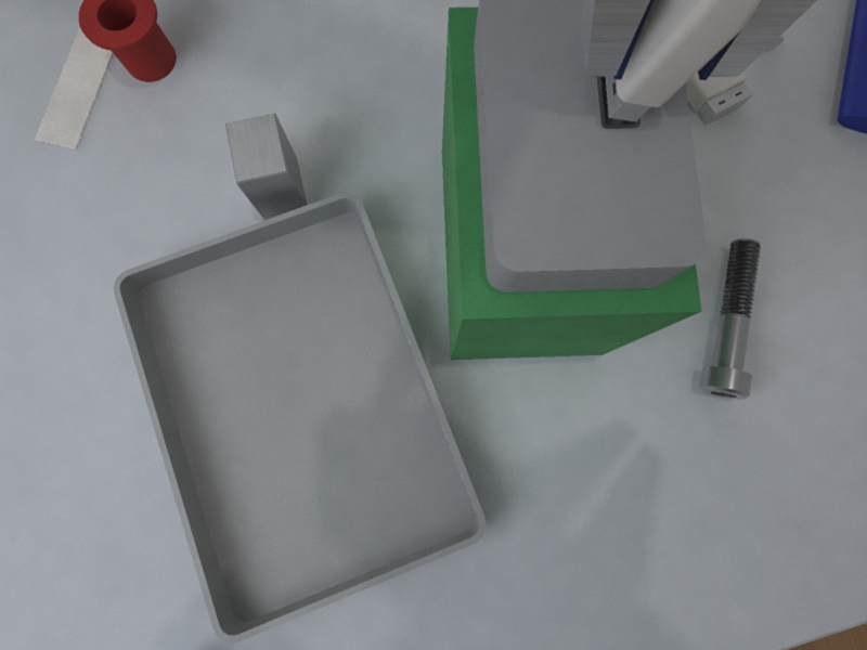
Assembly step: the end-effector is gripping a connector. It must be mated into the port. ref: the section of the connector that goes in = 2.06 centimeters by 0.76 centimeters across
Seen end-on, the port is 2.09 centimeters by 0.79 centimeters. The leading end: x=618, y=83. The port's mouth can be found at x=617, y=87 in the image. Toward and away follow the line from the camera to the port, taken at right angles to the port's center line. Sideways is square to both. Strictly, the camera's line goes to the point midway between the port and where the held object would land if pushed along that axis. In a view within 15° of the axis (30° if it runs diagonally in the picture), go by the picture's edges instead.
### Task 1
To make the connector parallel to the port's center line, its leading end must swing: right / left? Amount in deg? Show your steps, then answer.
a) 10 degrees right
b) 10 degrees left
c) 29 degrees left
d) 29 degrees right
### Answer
Leading end at x=618, y=83
20 mm back along its center line: x=669, y=25
If it were straight, that would be at x=649, y=27
The difference has a component of 16.9 px right
At about 4.66 px/mm, that's 16.9 / 4.66 = 3.6 mm
Its top leans asin(3.6 / 20) = 10° that way, so its leading end points left
Answer: a

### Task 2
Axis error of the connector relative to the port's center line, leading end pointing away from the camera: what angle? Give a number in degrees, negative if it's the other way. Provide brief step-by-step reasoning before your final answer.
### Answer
Leading end at x=618, y=83
20 mm back along its center line: x=669, y=25
If it were straight, that would be at x=649, y=27
The difference has a component of 12.1 px farther from the camera
At about 4.06 px/mm, that's 12.1 / 4.06 = 3.0 mm
Its top leans asin(3.0 / 20) = 9° that way, so its leading end points closer to the camera
Answer: -9

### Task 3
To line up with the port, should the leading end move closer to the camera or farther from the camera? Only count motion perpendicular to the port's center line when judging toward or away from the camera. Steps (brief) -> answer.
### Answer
Leading end at x=618, y=83, port at x=617, y=87
Gap along the axis ≈ 3.3 mm
Pushed straight in, it lands at x=614, y=91
Its miss has a component of 4.6 px closer to the camera
Scale that way ≈ 3.51 px/mm
Offset = 4.6 / 3.51 = 1.3 mm
Answer: Farther

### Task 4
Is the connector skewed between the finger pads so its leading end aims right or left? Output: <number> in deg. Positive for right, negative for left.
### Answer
-14

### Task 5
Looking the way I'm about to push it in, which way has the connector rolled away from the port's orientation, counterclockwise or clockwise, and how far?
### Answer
Clockwise, 2°.

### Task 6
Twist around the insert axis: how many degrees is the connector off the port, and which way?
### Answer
2°, clockwise

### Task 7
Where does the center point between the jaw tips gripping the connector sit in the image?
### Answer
x=655, y=59

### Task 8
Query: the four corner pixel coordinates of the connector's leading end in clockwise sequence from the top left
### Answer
x=602, y=45, x=629, y=50, x=635, y=122, x=608, y=118

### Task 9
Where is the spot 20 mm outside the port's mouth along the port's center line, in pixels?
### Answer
x=646, y=33

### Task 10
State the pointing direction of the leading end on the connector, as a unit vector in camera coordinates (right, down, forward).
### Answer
[-0.24, 0.22, 0.95]

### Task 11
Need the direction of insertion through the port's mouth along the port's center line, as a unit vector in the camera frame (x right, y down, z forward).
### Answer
[-0.01, 0.19, 0.98]

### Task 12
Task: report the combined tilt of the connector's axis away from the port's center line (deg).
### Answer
14 degrees
